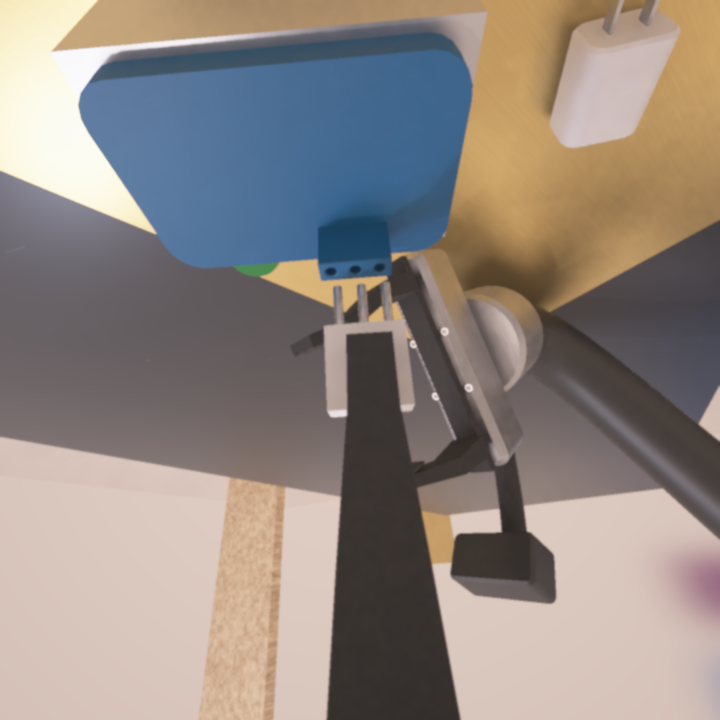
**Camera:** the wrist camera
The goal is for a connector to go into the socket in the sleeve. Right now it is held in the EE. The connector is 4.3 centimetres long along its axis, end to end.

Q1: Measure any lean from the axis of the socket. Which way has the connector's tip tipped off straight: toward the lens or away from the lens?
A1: Toward the lens, by 11°.
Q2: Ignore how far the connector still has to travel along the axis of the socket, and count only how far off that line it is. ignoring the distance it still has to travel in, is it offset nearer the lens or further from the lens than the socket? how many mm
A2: further from the lens, 4 mm
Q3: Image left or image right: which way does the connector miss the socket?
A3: Image right
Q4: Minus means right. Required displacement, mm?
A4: 2 mm
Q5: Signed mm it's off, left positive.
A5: -2 mm
